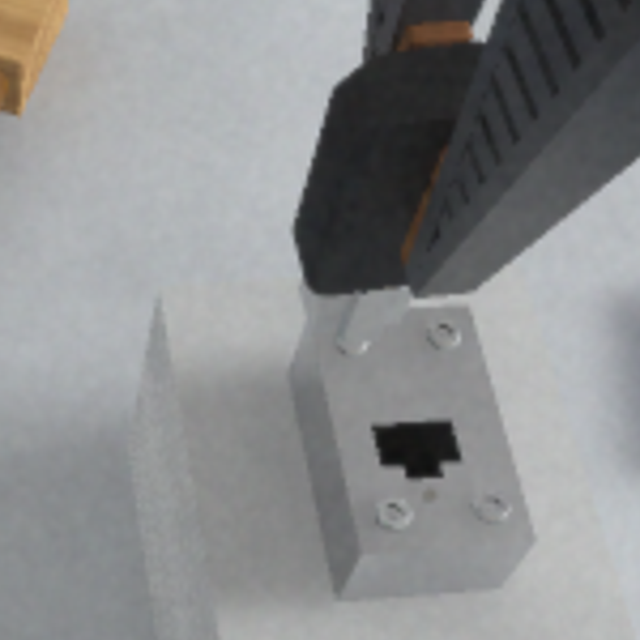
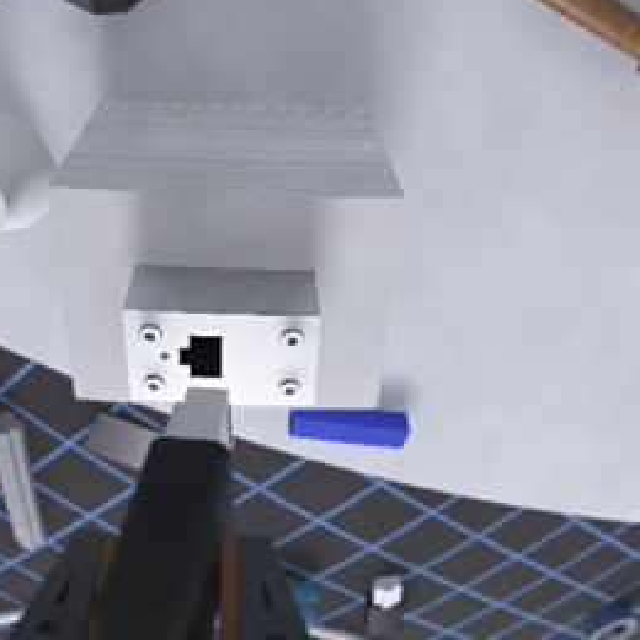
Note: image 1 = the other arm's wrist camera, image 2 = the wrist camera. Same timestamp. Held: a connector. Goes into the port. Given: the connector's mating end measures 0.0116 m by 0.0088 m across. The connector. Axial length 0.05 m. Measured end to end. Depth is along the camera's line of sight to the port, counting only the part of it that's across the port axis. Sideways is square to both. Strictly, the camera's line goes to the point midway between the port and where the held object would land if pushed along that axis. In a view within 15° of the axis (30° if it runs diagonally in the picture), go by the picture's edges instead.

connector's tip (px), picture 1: (349, 305)
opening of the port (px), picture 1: (416, 443)
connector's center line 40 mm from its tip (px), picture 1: (416, 134)
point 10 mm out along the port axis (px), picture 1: (434, 410)
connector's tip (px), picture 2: (211, 413)
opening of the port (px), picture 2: (205, 357)
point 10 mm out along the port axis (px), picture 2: (202, 389)
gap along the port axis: 34.1 mm
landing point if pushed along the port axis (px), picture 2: (220, 294)
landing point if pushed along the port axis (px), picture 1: (299, 432)

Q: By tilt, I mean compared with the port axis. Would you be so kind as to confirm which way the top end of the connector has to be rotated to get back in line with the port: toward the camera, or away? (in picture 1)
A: Away

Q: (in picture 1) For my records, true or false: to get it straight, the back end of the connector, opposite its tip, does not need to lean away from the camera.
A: False

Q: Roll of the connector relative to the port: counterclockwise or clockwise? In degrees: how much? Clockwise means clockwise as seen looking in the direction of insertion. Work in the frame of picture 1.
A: counterclockwise, 3 degrees
